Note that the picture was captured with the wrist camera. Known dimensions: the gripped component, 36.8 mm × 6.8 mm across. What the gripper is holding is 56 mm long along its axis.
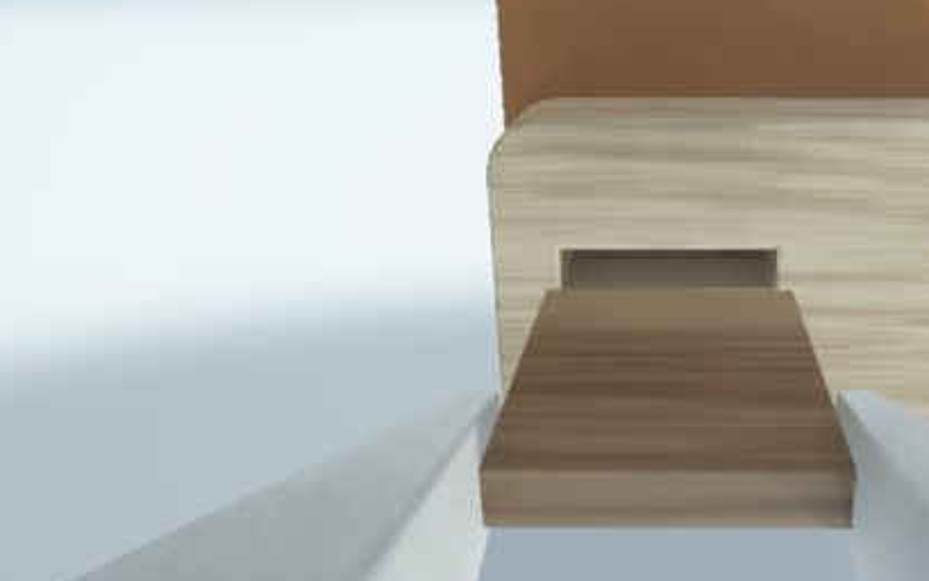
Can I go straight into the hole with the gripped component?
Yes. It's lined up and straight, so push it straight in.

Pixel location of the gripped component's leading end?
(669, 310)

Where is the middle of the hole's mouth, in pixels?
(668, 269)

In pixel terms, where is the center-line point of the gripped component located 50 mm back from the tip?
(667, 472)

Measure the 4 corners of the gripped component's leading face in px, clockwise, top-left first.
(546, 289), (792, 289), (790, 331), (548, 331)

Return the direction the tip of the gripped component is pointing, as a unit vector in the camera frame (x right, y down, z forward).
[0.01, -0.40, 0.92]

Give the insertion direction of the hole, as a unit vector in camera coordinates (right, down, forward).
[0.00, -0.40, 0.92]

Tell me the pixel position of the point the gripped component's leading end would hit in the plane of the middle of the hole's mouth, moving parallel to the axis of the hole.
(669, 269)
